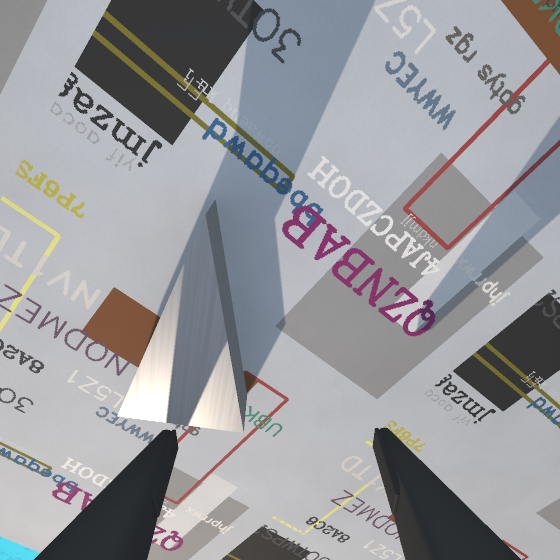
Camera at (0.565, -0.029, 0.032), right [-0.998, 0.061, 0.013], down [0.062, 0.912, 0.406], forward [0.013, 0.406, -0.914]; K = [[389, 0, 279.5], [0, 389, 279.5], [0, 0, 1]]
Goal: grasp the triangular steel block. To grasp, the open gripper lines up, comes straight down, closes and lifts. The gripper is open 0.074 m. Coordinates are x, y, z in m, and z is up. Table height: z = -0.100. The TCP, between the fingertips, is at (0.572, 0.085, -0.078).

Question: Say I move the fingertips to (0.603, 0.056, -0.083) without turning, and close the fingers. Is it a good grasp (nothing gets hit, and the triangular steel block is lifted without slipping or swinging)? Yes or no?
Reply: Yes
